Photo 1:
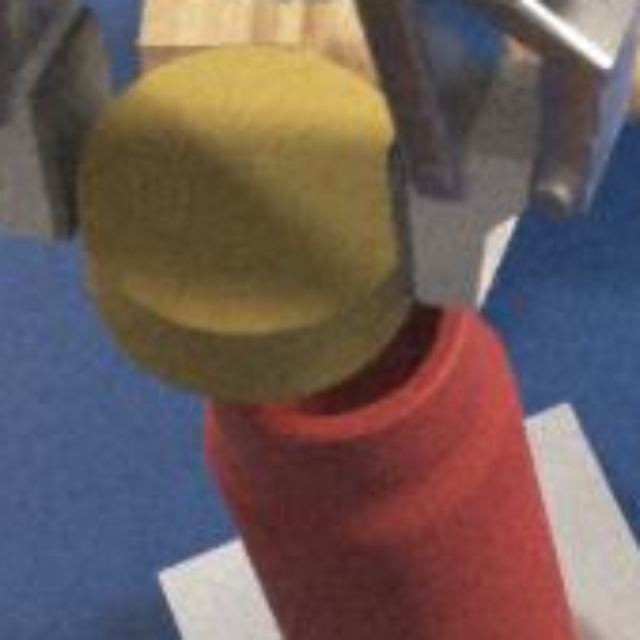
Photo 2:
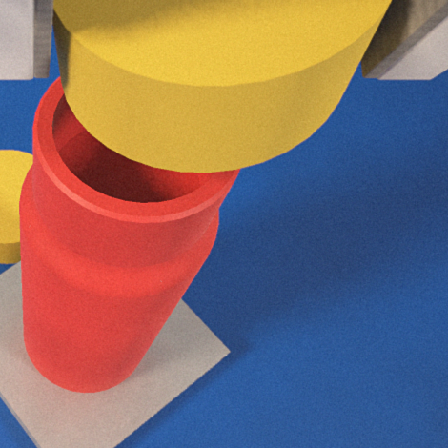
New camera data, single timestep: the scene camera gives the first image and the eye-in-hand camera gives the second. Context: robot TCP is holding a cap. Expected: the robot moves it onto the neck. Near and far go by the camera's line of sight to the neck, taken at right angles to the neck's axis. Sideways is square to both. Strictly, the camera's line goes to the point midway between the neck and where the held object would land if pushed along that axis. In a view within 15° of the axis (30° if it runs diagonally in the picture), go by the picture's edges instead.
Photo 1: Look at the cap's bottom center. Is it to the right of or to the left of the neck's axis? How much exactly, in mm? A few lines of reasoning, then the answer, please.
Bottom at (255, 258), neck at (327, 315)
Gap along the axis ≈ 15.6 mm
Pushed straight on, it lands at (276, 318)
Its miss has a component of 48.7 px to the left
Scale that way ≈ 7.38 px/mm
Offset = 48.7 / 7.38 = 6.6 mm
Answer: left, 6.6 mm

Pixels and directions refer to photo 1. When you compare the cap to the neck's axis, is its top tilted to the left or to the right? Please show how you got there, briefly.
Bottom at (255, 258)
10 mm back along its center line: (253, 219)
If it were straight, that would be at (241, 218)
The difference has a component of 11.1 px to the right
At about 7.75 px/mm, that's 11.1 / 7.75 = 1.4 mm
Its top leans asin(1.4 / 10) = 8° that way, so its bottom points to the left
Answer: right

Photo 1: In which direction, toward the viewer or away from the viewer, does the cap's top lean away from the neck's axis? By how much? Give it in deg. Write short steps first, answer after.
If it were straight, the cap would be seen about 34° from end-on
It's seen about 31° from end-on
Its top leans 34 - 31 = 3° toward the viewer, so its bottom points away from the viewer
Answer: toward, 3 degrees
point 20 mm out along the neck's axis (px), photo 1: (301, 238)
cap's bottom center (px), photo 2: (197, 55)
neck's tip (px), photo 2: (139, 128)
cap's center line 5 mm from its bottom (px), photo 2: (201, 31)
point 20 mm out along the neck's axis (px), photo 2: (162, 41)
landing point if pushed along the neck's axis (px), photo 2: (174, 121)

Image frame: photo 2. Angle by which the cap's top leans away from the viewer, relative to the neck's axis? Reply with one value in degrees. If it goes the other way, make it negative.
-4

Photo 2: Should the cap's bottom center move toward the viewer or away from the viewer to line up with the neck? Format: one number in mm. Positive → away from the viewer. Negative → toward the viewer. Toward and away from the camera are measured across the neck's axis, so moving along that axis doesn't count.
-3.8
